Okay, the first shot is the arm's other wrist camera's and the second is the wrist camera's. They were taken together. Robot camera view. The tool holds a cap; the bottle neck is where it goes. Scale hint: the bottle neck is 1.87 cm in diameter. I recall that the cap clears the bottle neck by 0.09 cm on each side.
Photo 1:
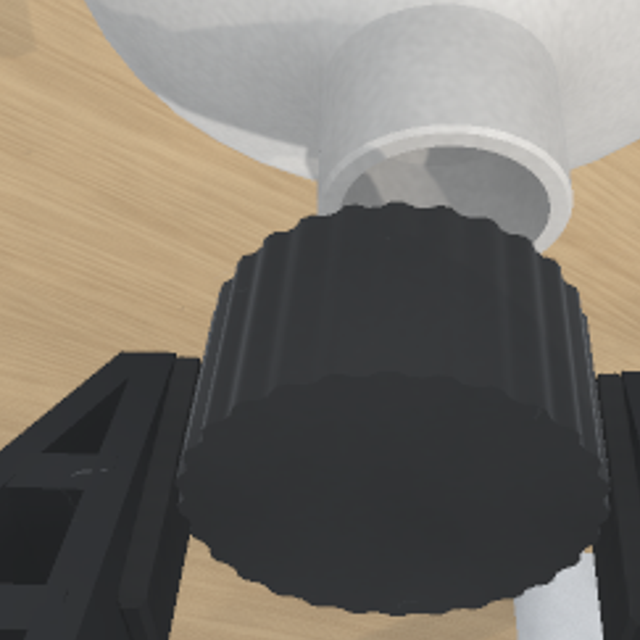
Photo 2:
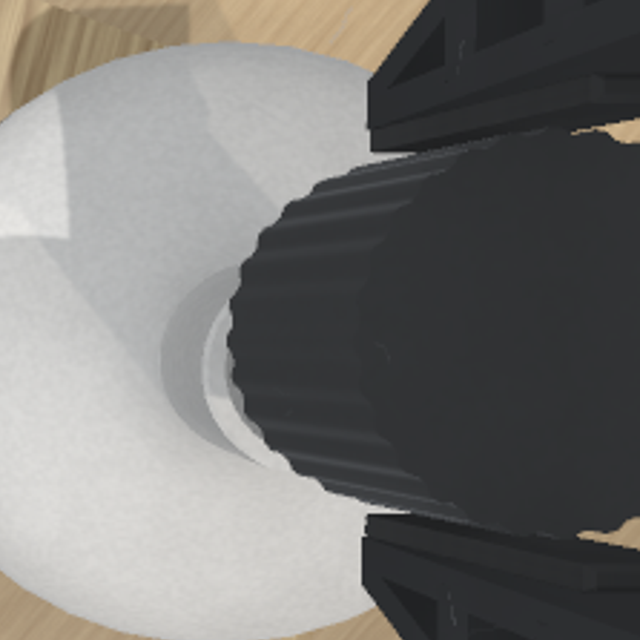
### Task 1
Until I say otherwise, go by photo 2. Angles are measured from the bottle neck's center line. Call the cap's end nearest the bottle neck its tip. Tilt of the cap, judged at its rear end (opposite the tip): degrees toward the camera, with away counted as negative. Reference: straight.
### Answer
-12°

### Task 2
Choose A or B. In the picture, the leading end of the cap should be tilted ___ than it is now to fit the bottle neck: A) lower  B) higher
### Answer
B

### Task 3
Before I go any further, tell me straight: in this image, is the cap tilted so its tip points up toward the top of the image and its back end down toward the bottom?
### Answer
No

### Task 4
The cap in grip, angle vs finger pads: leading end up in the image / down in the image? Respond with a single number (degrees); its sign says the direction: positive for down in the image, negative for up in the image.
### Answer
0

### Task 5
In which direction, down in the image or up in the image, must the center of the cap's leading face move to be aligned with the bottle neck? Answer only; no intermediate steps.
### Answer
down
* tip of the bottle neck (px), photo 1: (445, 216)
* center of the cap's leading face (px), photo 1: (400, 346)
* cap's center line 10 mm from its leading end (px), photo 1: (395, 468)
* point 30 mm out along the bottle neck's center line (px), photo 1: (462, 632)
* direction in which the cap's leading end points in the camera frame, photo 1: [0.01, -0.71, 0.70]
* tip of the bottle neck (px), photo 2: (327, 368)
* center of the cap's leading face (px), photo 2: (399, 333)
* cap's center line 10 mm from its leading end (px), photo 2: (517, 333)
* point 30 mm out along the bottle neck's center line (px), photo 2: (572, 409)
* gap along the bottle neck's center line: 11 mm
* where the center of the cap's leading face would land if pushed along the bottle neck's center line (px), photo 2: (329, 327)
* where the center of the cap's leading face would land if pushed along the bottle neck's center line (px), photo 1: (399, 215)

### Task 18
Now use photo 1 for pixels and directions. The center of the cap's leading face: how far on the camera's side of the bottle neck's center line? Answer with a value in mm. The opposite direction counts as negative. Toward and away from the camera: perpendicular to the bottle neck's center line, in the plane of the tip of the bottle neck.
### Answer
0
